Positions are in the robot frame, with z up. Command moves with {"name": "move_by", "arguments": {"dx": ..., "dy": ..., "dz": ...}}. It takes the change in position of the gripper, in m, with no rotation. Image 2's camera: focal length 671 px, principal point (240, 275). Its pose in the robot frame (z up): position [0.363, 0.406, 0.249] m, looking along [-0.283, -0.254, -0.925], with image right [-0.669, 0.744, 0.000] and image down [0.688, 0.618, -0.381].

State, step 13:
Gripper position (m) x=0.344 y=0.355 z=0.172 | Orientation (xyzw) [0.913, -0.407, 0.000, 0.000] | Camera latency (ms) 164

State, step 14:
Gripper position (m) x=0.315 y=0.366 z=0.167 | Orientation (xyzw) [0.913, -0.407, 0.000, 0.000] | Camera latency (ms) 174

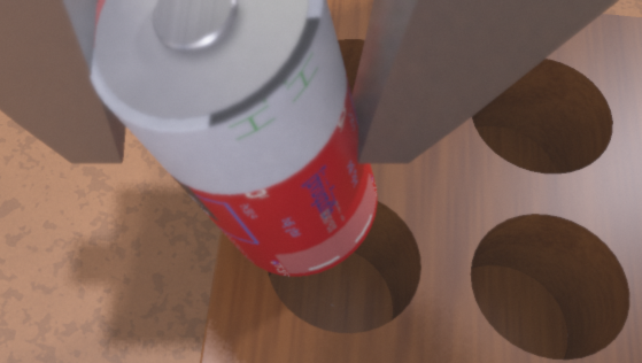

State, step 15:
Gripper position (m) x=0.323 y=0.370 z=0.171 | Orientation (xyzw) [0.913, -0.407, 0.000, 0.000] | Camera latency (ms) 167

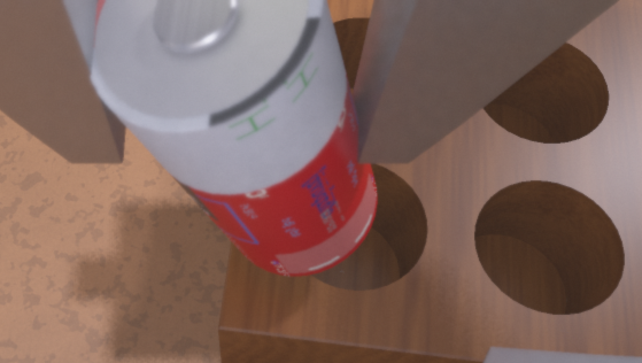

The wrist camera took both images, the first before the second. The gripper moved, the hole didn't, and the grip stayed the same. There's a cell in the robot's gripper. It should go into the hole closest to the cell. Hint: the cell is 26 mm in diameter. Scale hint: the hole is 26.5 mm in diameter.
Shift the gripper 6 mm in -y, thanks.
{"name": "move_by", "arguments": {"dx": 0.000, "dy": -0.006, "dz": 0.000}}
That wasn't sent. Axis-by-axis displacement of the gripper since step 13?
x=-0.021 y=0.015 z=-0.001
